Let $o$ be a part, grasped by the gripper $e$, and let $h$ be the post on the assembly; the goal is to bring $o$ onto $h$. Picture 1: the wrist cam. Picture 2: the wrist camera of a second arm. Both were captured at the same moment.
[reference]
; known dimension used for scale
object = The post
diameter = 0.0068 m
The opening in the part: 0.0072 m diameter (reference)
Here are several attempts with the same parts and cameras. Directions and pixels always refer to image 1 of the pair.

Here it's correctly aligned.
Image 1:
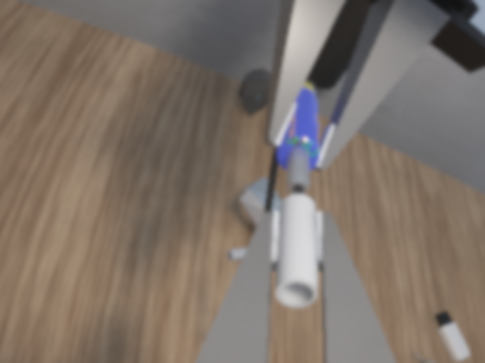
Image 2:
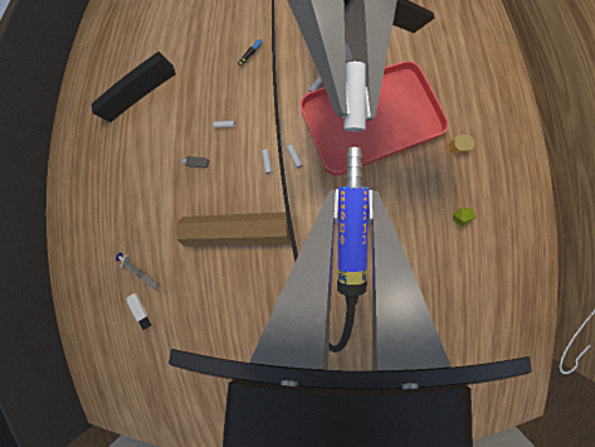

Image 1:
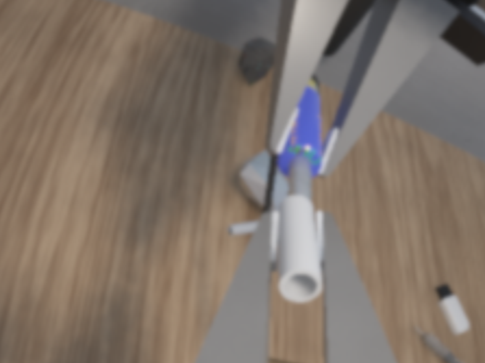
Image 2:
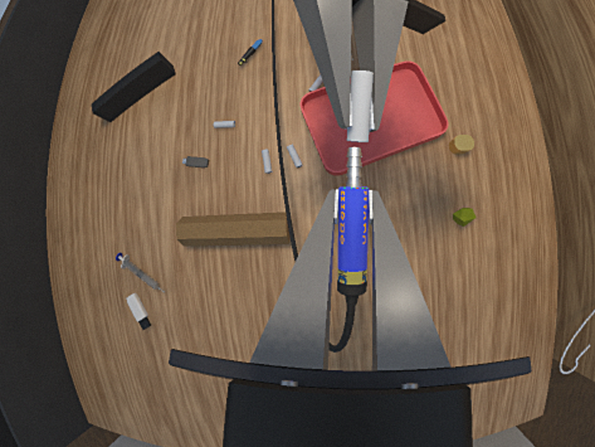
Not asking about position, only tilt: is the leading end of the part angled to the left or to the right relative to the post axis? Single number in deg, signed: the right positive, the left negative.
-3
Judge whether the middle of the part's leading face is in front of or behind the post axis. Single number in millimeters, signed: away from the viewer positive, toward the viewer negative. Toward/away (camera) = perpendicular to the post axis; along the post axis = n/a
-0.6
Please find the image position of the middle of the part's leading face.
(295, 209)
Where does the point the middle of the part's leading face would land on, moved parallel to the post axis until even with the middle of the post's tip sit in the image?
(295, 202)
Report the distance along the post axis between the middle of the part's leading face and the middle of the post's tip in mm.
2.9 mm

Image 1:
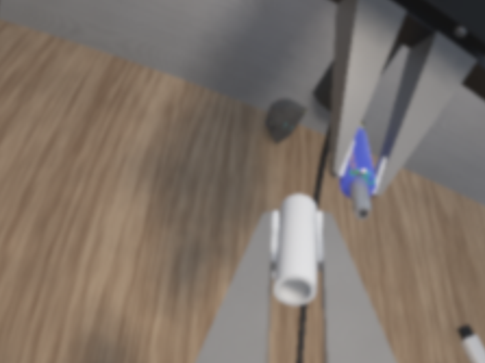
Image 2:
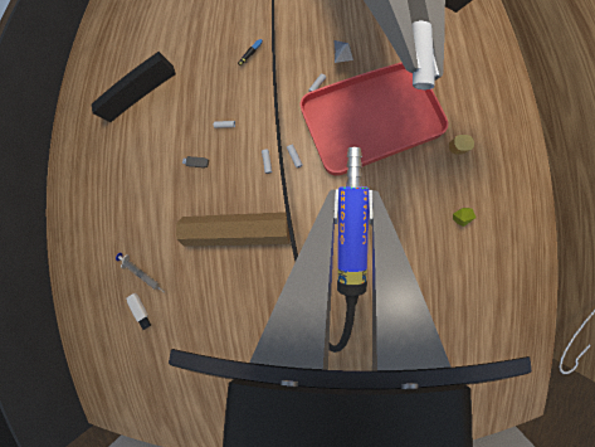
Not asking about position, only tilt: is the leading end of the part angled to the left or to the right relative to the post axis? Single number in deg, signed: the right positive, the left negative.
1
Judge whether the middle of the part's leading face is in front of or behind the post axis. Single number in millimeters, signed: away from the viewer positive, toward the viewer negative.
-23.6
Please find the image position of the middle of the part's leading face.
(298, 208)
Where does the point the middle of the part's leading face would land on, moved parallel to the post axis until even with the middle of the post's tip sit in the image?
(299, 157)
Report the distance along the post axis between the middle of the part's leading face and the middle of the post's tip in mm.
26.9 mm

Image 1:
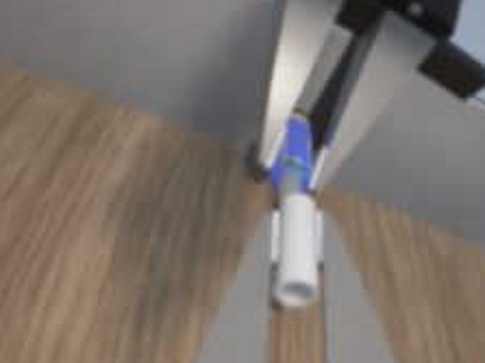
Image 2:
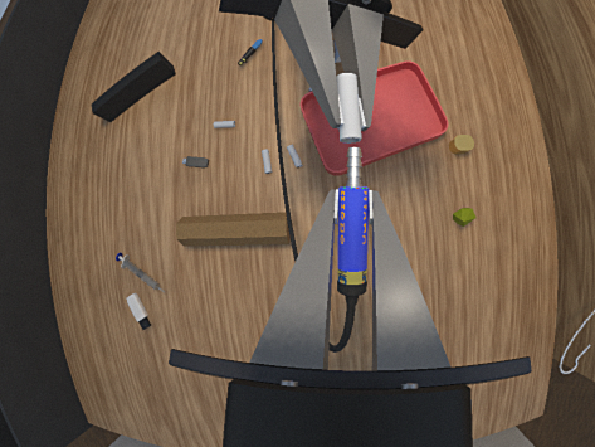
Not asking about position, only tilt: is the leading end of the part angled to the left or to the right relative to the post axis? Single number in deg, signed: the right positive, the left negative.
0
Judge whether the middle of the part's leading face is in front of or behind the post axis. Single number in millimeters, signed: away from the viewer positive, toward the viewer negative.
-1.1
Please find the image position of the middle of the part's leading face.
(297, 207)
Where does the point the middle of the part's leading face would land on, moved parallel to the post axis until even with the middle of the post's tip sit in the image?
(297, 202)
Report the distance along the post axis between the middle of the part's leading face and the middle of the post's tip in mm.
3.0 mm
